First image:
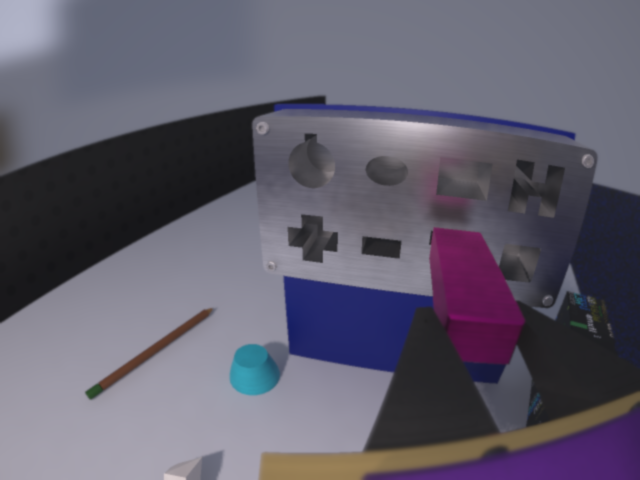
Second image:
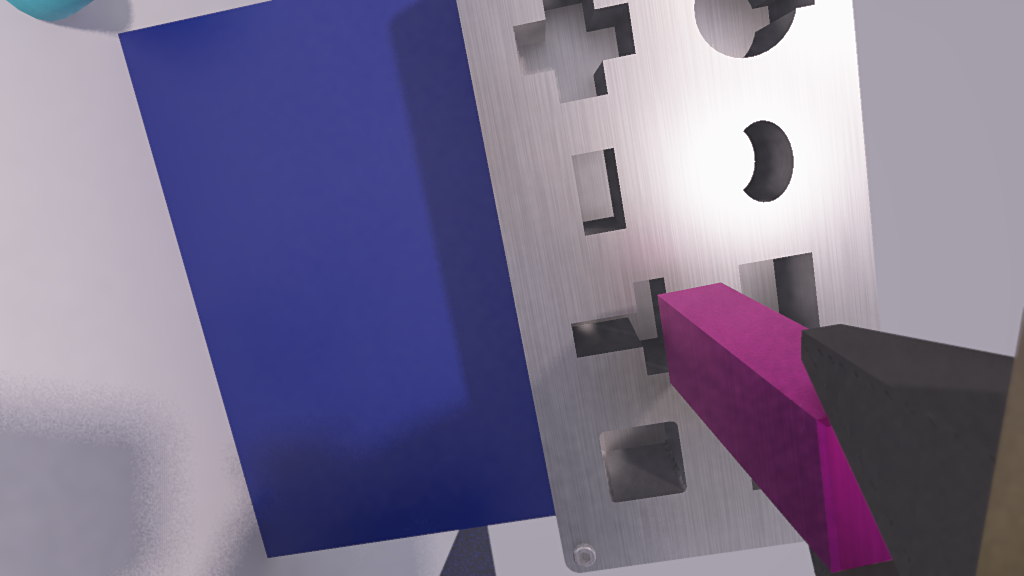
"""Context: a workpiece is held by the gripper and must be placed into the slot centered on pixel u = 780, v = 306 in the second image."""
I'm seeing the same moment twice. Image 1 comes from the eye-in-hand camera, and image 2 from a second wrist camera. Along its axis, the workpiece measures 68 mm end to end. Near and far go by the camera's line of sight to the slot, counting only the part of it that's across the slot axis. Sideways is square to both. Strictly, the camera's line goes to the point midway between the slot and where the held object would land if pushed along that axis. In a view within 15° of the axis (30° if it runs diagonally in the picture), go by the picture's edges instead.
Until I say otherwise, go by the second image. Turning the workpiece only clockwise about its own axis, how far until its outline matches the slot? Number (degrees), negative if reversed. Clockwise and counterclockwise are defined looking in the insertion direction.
0
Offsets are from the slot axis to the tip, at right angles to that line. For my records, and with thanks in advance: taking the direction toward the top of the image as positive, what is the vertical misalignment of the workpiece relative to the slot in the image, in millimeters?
-2 mm
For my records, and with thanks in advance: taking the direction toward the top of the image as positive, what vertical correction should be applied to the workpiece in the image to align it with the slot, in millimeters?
+2 mm
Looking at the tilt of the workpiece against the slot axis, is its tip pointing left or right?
left
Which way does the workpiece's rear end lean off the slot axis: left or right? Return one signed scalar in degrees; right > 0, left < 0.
6
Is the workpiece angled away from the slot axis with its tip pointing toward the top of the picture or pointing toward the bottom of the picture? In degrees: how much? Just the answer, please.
0°
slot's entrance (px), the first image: (464, 179)
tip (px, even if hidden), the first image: (454, 244)
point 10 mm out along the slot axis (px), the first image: (467, 186)
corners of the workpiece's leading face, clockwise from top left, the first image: (434, 228), (478, 233), (472, 260), (431, 256)
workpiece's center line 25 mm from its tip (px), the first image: (462, 269)
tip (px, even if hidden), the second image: (694, 332)
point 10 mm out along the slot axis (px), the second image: (796, 316)
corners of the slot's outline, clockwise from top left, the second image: (738, 264), (812, 252), (822, 346), (750, 358)
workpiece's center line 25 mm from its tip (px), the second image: (739, 369)
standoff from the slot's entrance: 17 mm
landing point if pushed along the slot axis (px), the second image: (678, 313)
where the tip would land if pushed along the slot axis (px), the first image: (451, 228)
